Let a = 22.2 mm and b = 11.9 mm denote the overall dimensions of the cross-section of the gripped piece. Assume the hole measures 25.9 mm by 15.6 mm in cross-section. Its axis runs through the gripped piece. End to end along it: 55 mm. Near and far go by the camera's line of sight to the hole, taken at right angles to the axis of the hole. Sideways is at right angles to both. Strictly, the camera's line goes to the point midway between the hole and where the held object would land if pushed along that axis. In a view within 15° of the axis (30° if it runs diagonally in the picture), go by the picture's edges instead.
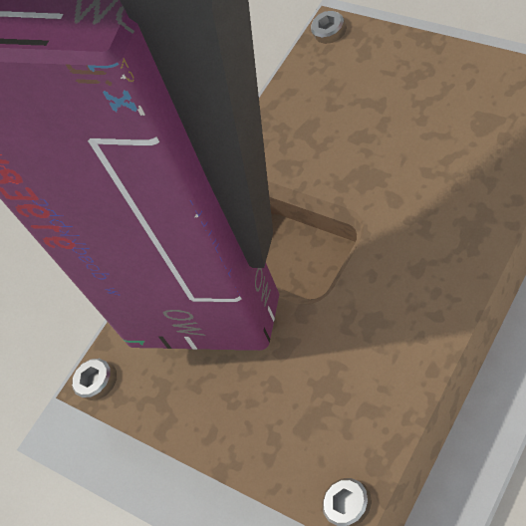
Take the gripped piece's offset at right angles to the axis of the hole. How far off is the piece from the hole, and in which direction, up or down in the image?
18.0 mm down
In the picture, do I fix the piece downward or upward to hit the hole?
Fix it upward in the picture.
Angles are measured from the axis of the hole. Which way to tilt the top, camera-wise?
Away from the camera.
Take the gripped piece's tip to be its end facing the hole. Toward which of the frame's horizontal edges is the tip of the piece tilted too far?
Toward the bottom edge
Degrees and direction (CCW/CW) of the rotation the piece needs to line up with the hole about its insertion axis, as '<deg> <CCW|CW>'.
25 CW
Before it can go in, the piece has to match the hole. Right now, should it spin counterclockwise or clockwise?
clockwise
